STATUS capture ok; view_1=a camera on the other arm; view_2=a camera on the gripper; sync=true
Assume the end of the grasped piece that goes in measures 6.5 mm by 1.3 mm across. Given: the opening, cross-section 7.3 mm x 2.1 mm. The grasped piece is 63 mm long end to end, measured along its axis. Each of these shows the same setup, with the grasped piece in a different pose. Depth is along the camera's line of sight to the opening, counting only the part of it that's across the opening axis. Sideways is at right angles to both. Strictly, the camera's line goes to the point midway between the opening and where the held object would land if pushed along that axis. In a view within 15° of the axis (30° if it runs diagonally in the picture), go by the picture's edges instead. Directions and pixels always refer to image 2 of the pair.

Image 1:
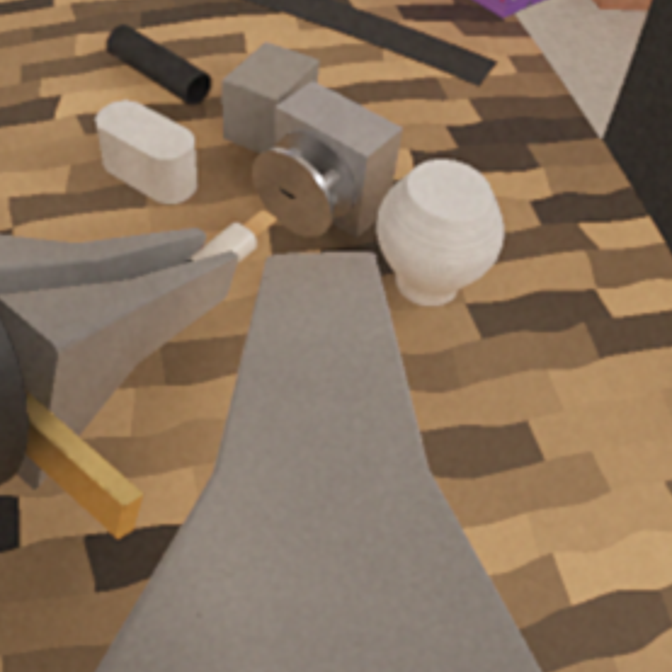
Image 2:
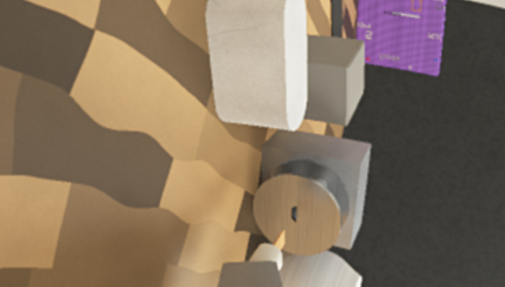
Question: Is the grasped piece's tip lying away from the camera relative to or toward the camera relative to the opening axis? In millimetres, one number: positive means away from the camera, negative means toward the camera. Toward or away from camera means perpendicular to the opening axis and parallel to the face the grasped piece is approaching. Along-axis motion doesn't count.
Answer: +2.0
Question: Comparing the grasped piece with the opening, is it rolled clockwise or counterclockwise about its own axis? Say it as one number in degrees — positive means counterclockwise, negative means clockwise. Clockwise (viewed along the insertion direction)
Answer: 0
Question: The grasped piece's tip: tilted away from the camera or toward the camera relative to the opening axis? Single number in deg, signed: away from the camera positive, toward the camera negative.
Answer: +1
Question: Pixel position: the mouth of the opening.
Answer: (294, 213)

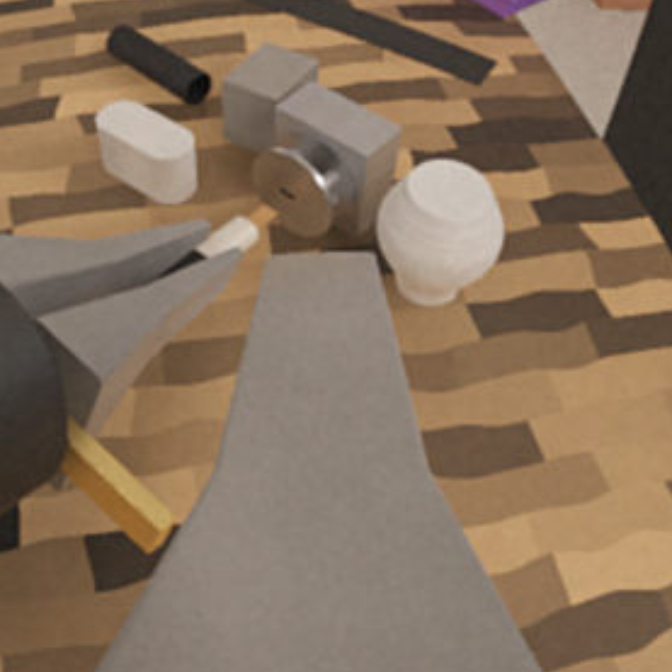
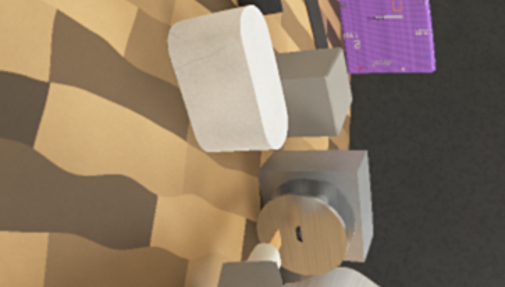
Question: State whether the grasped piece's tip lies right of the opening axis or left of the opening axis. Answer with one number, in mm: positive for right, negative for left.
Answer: -6.0
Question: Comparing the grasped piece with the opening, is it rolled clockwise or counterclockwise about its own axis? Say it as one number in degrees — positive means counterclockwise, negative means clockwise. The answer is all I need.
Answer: 0
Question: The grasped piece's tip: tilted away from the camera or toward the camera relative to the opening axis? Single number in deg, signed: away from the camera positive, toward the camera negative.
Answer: +2
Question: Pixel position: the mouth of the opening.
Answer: (298, 234)

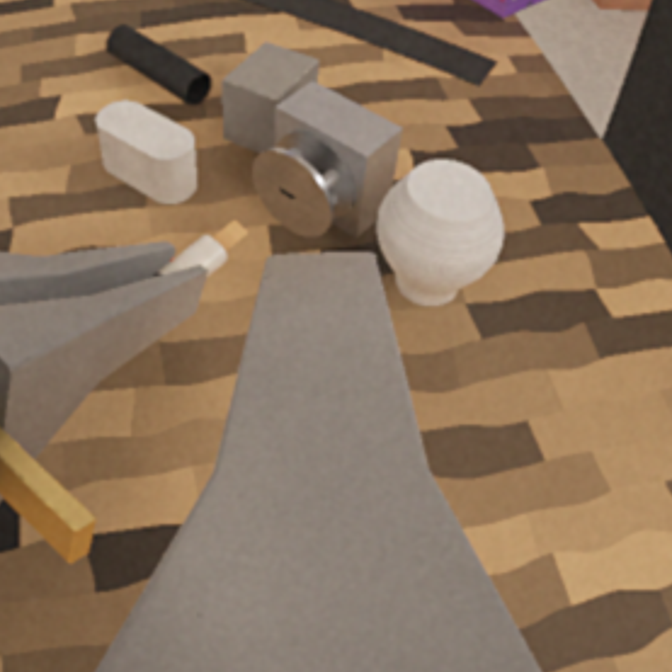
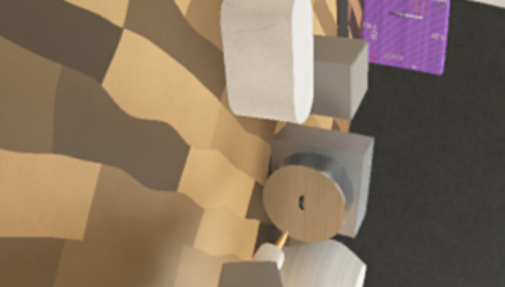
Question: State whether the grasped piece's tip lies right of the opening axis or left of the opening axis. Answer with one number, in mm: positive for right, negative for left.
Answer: +1.9
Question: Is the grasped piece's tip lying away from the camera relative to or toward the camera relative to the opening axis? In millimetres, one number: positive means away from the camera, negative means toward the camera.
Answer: -0.9
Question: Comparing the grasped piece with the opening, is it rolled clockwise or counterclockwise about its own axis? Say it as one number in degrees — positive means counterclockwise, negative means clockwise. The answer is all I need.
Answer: -15
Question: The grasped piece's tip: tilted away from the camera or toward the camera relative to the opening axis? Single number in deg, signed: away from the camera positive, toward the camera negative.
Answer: 0
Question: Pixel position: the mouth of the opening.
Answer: (301, 202)

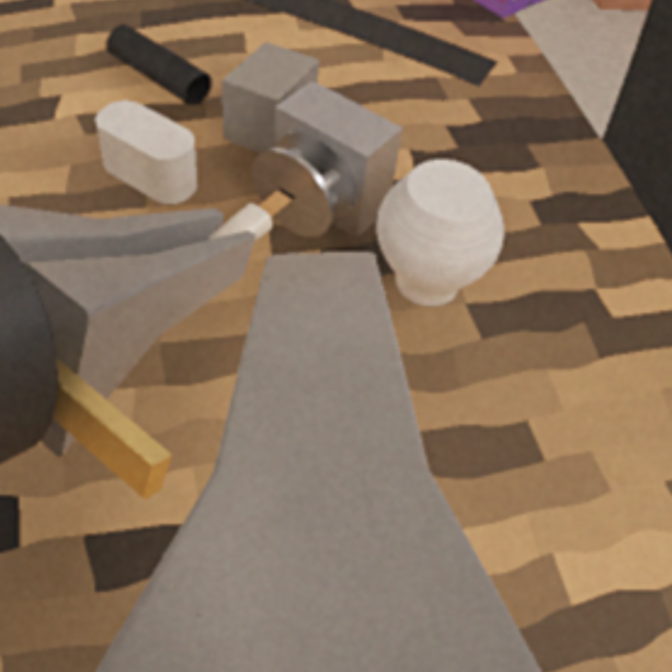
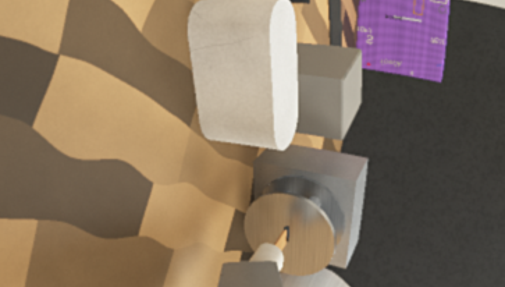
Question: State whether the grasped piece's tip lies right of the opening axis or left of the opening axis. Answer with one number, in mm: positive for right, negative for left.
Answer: 0.0
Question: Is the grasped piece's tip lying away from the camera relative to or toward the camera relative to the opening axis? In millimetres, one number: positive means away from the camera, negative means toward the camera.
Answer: 0.0
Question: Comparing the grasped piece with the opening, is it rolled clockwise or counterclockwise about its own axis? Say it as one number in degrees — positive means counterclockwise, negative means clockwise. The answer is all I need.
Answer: 0
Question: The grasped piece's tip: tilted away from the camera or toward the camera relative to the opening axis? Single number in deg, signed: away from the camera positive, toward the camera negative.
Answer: 0
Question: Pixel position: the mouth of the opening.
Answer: (286, 233)
